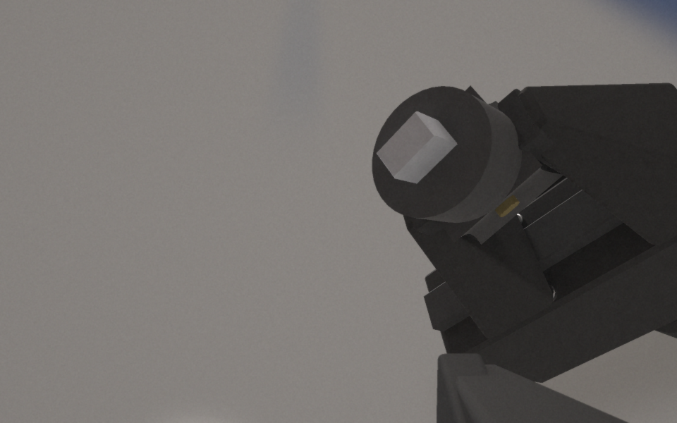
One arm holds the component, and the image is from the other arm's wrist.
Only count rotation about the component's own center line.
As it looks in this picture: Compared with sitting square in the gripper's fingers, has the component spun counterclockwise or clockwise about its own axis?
counterclockwise
